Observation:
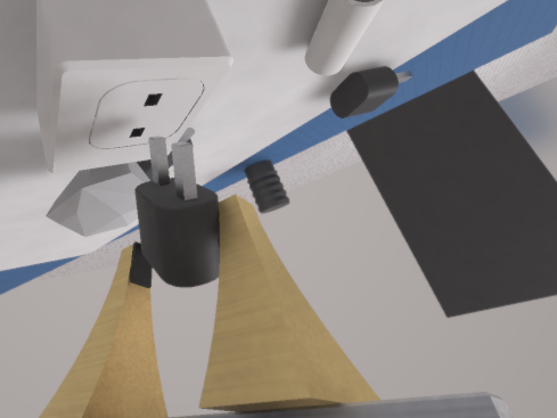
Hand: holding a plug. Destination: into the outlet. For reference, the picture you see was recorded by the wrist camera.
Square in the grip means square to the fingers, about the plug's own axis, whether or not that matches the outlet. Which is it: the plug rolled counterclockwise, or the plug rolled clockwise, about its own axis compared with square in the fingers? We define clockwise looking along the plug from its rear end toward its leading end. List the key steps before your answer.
Across its leading end, its midline runs from (162, 140) to (173, 138)
Square in the fingers, that would run from (164, 140) to (171, 138)
So it's rolled about 36° counterclockwise
Answer: Counterclockwise
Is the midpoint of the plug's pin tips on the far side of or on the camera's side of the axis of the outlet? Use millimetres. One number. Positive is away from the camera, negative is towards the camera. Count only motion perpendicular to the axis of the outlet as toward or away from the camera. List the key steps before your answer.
Leading end at (168, 139), outlet at (144, 117)
Gap along the axis ≈ 13.9 mm
Pushed straight in, it lands at (155, 102)
Its miss has a component of 10.8 px towards the camera
Scale that way ≈ 1.39 px/mm
Offset = 10.8 / 1.39 = 7.8 mm
Answer: -7.8
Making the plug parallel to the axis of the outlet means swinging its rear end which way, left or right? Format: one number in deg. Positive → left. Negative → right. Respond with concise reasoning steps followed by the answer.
Leading end at (168, 139)
30 mm back along its center line: (177, 231)
If it were straight, that would be at (198, 233)
The difference has a component of 19.4 px left
At about 3.3 px/mm, that's 19.4 / 3.3 = 5.9 mm
Its rear end leans asin(5.9 / 30) = 11° that way, so its leading end points right
Answer: -11
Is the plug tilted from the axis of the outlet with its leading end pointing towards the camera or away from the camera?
Towards
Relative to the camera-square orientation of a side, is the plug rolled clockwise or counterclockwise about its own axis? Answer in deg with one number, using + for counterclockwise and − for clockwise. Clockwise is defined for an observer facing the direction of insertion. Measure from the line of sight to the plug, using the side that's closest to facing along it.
-20
